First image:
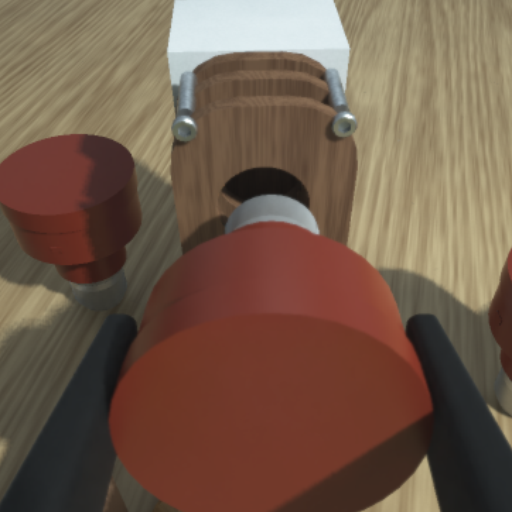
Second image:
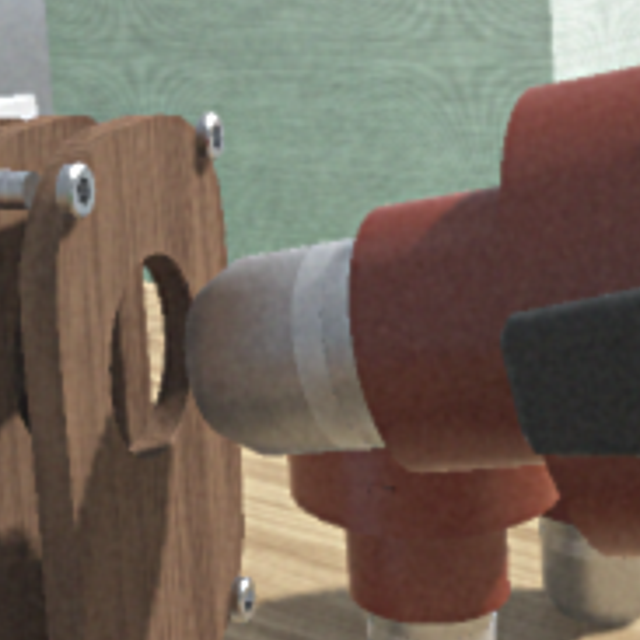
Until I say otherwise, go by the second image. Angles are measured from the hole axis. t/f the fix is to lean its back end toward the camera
false
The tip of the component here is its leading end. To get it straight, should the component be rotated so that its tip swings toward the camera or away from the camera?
Toward the camera
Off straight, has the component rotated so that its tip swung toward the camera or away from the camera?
Away from the camera
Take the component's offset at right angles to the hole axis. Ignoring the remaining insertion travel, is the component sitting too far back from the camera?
Yes.
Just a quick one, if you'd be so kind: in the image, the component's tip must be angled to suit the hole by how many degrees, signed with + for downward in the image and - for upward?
-9°
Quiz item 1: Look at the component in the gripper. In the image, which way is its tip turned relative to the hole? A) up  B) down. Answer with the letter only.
B
